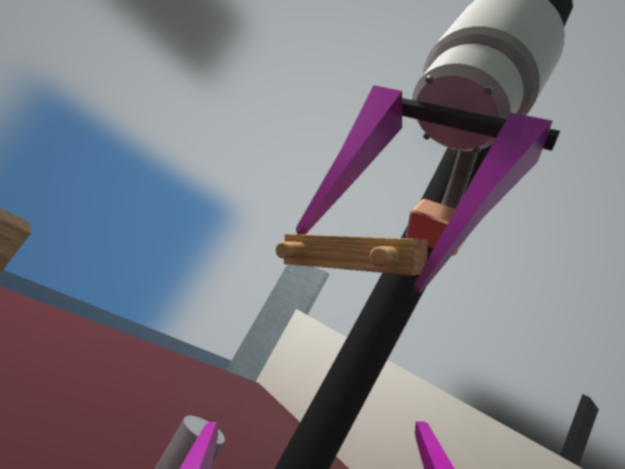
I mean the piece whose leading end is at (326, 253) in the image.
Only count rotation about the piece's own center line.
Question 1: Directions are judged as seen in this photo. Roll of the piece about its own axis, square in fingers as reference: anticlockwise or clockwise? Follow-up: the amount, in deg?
Anticlockwise, 20°
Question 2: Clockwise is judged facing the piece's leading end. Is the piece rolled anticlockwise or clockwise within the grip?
Anticlockwise
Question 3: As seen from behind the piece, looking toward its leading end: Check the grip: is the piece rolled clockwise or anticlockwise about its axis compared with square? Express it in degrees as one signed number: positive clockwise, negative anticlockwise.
20
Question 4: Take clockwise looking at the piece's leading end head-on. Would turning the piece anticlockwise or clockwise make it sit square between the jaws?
Clockwise
